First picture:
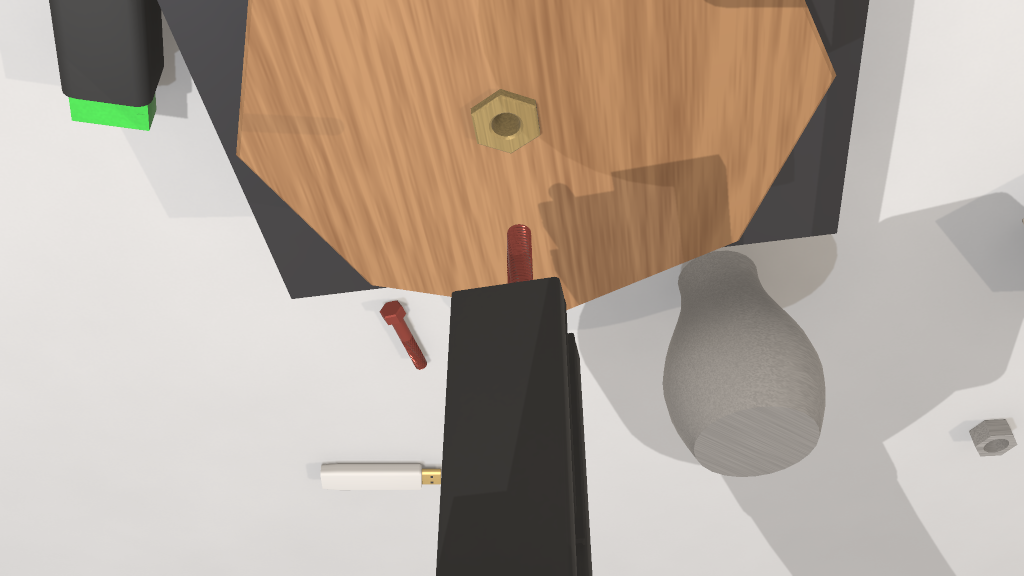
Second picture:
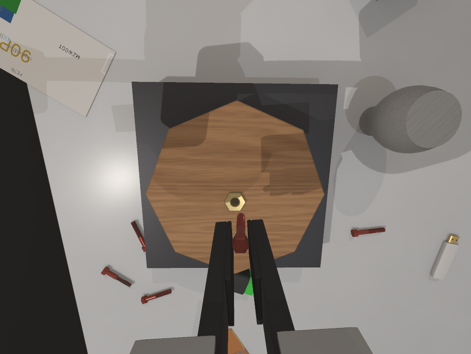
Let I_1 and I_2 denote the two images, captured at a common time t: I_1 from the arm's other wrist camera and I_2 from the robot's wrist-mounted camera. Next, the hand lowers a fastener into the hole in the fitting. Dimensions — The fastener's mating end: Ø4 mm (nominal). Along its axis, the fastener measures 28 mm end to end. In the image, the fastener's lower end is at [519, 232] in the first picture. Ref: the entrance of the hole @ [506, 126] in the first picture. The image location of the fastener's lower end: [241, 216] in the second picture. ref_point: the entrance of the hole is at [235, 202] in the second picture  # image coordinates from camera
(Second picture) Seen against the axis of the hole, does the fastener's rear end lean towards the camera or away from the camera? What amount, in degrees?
Away, 0.7 degrees
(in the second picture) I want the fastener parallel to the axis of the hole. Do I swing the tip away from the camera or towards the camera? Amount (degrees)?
Away, 0.7 degrees
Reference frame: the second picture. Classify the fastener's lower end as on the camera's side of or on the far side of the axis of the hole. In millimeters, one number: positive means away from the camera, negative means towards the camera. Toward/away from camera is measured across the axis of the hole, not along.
-1
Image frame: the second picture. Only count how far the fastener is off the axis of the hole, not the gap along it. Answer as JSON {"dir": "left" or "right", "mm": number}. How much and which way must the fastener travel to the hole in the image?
{"dir": "left", "mm": 3}
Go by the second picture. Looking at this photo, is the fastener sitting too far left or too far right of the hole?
It's sitting too far right.
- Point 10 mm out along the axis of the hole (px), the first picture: [507, 163]
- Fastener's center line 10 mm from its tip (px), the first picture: [520, 275]
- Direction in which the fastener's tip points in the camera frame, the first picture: [-0.01, -0.70, 0.71]
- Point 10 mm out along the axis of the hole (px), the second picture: [235, 208]
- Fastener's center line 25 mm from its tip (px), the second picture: [240, 242]
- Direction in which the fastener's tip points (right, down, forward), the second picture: [0.03, -0.23, 0.97]
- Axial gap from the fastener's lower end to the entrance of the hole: 24 mm
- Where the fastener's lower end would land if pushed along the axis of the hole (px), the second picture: [239, 200]
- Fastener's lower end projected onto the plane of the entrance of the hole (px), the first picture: [513, 136]
